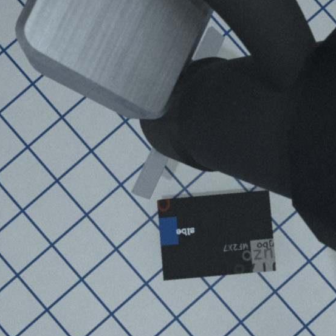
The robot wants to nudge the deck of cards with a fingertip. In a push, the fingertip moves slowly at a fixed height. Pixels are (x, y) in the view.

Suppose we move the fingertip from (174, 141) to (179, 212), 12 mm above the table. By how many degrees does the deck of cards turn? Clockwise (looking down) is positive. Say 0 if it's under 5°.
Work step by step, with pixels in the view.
In the view, it goes mostly down.
The center of mass is at (216, 233).
The push's line passes left of the center of mass.
Pushing down, left of the center of mass, turns it counterclockwise.
Answer: -19
